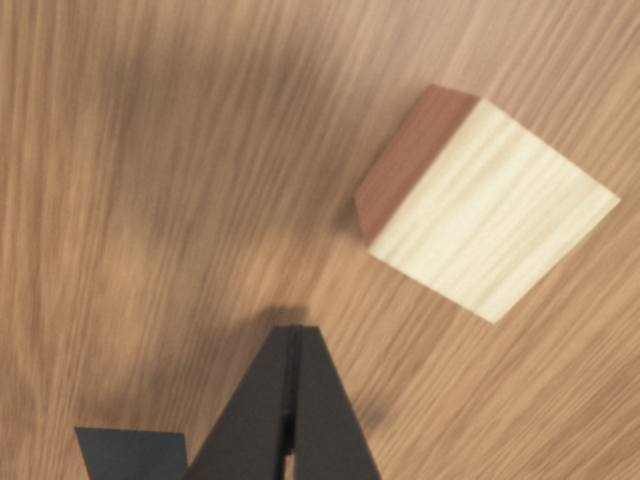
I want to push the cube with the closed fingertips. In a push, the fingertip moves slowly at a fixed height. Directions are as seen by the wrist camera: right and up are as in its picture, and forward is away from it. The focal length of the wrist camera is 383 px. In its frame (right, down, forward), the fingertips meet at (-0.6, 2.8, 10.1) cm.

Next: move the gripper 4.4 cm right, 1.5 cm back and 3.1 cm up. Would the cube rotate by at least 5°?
Yes.
